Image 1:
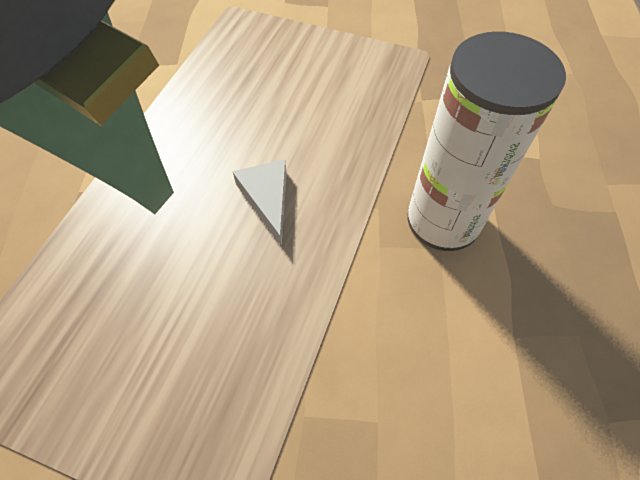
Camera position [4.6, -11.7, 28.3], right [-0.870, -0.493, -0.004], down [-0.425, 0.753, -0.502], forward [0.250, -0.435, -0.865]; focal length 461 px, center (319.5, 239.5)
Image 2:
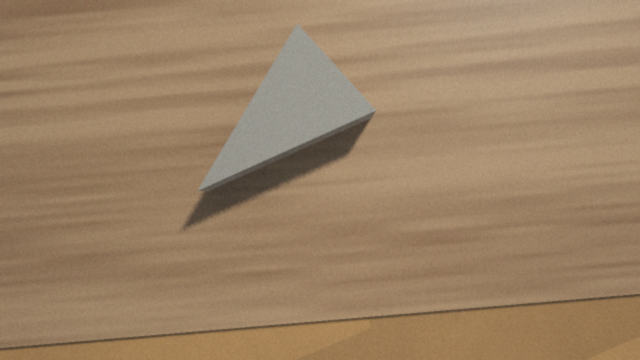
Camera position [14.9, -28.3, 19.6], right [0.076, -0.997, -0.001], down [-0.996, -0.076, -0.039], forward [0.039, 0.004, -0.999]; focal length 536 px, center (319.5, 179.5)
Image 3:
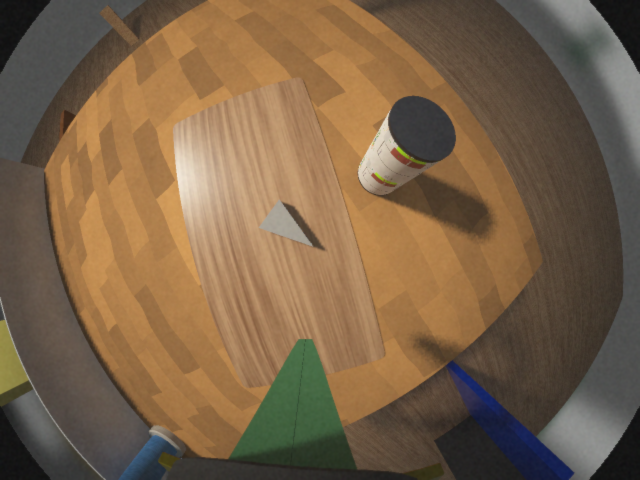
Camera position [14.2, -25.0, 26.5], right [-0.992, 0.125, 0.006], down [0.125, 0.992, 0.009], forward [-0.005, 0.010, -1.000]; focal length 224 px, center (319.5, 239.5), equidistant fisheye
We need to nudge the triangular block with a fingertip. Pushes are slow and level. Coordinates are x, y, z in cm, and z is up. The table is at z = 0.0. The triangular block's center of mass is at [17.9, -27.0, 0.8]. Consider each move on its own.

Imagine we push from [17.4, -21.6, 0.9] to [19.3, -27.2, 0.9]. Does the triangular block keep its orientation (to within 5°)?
No

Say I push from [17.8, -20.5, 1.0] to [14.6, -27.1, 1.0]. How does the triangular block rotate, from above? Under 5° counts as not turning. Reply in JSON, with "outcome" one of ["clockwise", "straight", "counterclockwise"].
{"outcome": "counterclockwise"}

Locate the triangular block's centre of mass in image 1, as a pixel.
[266, 193]

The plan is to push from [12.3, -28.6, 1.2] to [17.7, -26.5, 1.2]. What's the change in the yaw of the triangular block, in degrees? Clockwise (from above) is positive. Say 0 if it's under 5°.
35

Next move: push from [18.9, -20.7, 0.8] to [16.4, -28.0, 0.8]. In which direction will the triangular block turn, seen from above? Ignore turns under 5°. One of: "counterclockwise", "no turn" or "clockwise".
counterclockwise

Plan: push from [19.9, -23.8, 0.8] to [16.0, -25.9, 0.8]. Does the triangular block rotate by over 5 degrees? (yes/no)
yes
